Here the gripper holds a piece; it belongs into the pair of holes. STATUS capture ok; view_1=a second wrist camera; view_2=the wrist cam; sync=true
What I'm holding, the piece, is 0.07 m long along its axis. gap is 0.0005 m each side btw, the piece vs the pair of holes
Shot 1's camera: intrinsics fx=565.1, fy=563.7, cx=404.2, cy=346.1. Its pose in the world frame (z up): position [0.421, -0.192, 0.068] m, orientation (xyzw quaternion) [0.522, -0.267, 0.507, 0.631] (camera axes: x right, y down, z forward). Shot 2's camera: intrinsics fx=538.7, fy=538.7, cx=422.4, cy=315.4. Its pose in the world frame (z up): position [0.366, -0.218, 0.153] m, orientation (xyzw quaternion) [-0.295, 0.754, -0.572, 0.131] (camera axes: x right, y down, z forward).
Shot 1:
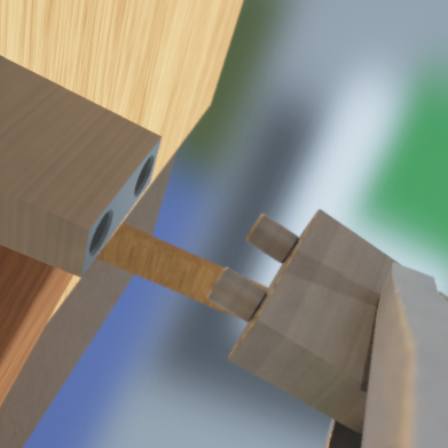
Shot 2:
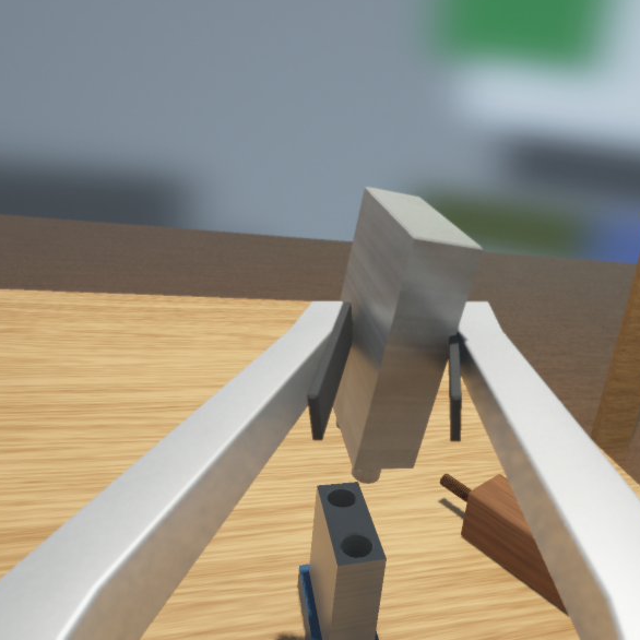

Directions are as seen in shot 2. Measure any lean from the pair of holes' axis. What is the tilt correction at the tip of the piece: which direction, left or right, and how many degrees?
Right, 7°
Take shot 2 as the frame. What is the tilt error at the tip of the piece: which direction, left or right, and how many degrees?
Left, 7°
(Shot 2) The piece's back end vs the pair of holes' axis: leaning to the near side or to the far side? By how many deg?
Near side, 5°
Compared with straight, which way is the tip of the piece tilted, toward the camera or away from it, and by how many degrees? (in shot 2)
Away from the camera, 5°
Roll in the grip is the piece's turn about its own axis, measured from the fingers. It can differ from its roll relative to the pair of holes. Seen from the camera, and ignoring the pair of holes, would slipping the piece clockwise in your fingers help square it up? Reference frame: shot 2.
Yes
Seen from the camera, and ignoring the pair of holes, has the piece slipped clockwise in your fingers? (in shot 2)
No
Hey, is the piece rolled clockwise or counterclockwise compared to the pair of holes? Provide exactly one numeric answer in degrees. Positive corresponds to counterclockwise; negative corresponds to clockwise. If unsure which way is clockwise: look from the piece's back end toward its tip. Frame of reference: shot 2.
+1
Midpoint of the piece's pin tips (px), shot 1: x=235, y=252
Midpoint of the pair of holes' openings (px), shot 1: x=124, y=202
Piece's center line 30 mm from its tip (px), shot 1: x=348, y=323
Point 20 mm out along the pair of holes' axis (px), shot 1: x=217, y=245
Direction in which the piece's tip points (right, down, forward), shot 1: [-0.81, -0.52, -0.29]
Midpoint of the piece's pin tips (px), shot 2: x=356, y=449
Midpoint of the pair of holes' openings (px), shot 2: x=348, y=519
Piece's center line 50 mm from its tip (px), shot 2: x=398, y=289
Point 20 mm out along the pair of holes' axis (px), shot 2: x=355, y=461
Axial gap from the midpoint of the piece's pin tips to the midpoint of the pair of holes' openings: 24 mm
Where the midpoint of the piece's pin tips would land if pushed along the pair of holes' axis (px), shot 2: x=347, y=519
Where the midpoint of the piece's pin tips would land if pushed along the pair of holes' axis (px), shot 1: x=124, y=201
